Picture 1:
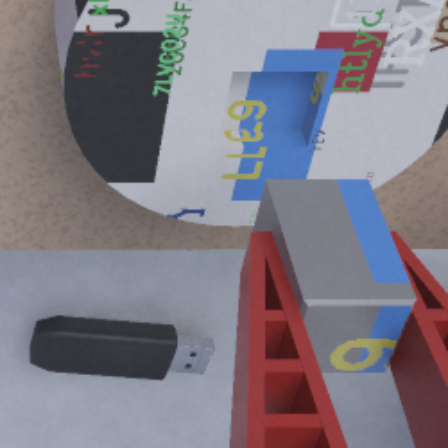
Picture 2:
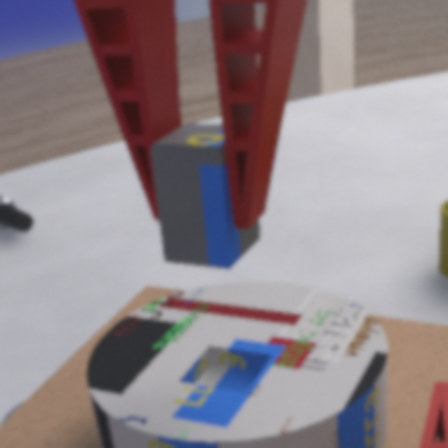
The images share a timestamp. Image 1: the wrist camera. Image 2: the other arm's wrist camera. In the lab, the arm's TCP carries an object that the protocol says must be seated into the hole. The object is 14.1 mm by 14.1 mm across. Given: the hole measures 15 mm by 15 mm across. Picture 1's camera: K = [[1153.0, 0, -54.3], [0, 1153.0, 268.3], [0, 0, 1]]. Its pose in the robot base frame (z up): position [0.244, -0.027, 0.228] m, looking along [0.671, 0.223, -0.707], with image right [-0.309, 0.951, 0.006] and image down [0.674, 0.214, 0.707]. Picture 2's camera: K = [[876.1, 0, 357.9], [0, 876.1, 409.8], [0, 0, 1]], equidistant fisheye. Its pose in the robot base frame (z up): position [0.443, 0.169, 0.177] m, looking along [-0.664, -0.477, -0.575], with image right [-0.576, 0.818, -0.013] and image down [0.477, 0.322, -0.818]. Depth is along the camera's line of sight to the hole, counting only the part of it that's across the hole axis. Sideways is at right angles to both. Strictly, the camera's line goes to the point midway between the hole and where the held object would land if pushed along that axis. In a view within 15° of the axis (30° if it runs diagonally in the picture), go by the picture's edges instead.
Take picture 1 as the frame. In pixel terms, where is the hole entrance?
[271, 110]
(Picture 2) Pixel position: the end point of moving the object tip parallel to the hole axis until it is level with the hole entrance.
[225, 364]
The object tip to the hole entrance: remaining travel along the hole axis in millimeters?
25.8 mm
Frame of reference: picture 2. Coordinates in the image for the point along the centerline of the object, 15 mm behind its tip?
[206, 179]
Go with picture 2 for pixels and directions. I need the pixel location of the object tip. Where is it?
[213, 252]
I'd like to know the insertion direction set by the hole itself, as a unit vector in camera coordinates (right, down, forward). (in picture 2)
[0.01, 0.82, 0.58]
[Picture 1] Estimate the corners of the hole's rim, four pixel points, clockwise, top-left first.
[232, 71], [329, 71], [307, 147], [216, 147]
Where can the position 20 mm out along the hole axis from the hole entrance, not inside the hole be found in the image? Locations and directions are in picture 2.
[217, 281]
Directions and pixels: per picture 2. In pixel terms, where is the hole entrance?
[226, 368]
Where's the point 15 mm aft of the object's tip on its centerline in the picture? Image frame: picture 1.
[330, 289]
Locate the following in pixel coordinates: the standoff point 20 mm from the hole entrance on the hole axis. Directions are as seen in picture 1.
[299, 193]
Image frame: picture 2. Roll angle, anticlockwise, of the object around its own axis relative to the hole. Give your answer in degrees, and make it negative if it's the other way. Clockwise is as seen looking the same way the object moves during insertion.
0
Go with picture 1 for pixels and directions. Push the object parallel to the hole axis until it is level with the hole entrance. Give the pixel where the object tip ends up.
[267, 104]
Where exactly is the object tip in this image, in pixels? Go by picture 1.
[304, 214]
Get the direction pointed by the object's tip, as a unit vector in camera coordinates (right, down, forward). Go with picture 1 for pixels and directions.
[-0.01, -0.71, 0.71]
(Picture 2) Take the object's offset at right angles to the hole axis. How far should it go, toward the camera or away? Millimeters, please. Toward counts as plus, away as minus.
+1.4 mm
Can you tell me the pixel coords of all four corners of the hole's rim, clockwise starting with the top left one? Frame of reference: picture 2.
[209, 345], [273, 355], [244, 393], [178, 381]
